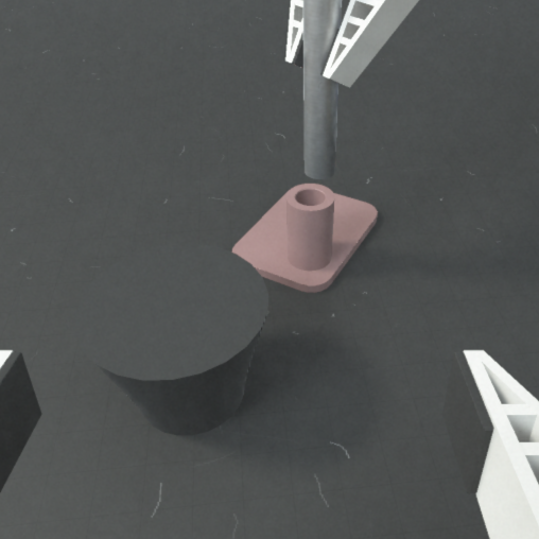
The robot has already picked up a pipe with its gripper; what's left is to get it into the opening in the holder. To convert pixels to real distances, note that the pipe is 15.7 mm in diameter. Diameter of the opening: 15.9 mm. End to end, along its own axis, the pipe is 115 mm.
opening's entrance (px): (310, 196)
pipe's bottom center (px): (319, 170)
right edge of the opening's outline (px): (325, 196)
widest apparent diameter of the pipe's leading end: 31 px
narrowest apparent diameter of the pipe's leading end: 17 px
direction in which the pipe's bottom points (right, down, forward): [0.02, 0.71, 0.71]
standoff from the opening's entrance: 18 mm
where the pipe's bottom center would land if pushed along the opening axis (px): (319, 200)
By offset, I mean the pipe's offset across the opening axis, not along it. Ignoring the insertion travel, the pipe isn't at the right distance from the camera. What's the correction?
Move it farther from the camera.
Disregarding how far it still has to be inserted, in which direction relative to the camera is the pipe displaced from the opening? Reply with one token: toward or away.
toward
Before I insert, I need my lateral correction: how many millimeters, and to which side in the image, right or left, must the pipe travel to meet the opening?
5 mm, left
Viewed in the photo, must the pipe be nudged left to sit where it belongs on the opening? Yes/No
Yes
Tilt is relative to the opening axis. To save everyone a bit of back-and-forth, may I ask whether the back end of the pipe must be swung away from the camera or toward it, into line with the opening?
Away
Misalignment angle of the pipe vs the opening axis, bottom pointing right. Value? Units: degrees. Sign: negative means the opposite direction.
+1
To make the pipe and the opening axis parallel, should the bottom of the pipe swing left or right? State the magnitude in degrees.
left, 1°
